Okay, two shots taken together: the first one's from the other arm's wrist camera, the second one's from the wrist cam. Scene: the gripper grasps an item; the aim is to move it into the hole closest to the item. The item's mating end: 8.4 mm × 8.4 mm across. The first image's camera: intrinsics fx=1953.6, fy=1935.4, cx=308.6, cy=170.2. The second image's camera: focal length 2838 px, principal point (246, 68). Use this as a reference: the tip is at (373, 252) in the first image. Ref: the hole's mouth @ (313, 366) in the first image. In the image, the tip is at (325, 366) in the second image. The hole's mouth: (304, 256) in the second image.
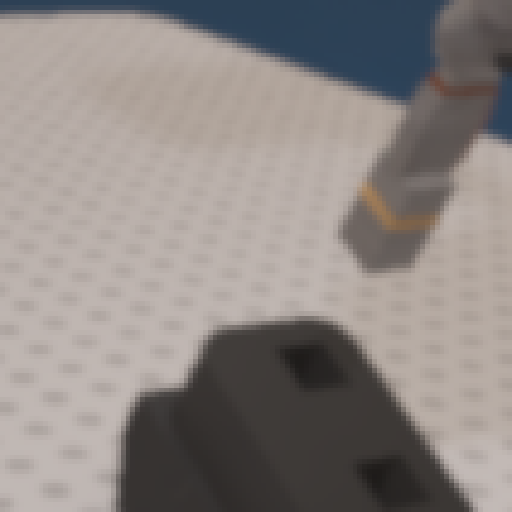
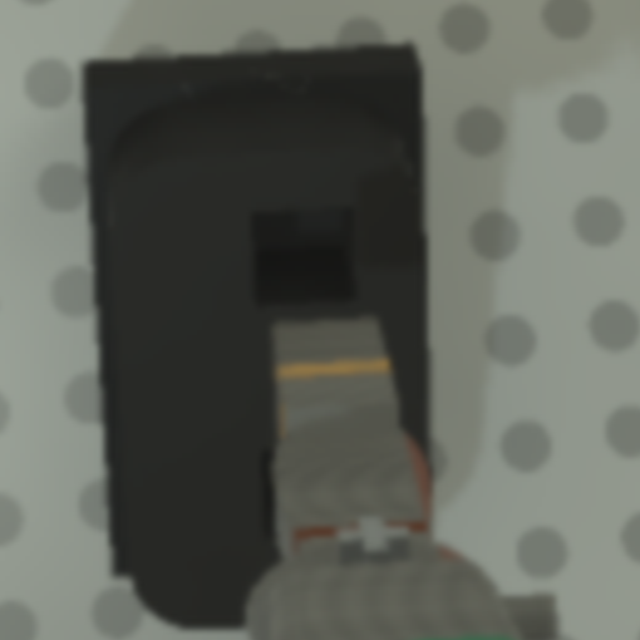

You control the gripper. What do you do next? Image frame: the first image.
It's lined up and straight, so slide it straight in.

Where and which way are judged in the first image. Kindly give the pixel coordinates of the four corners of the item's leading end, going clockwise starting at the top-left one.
(337, 235), (381, 231), (409, 269), (365, 274)

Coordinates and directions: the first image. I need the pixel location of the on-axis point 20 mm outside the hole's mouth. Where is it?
(364, 270)

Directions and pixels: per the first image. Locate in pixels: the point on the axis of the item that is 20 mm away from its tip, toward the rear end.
(429, 147)

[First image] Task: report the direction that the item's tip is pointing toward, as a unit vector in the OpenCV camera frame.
[-0.36, 0.74, 0.56]

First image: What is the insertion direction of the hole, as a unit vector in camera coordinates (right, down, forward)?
[-0.36, 0.74, 0.56]

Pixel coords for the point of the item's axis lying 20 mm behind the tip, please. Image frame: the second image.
(347, 478)

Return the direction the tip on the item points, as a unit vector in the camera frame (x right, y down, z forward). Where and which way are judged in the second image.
[-0.05, -0.31, 0.95]

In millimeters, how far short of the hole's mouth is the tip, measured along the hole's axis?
23.5 mm

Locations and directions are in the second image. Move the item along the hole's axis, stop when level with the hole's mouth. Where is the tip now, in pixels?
(304, 256)

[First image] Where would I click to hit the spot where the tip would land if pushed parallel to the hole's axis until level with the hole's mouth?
(313, 366)
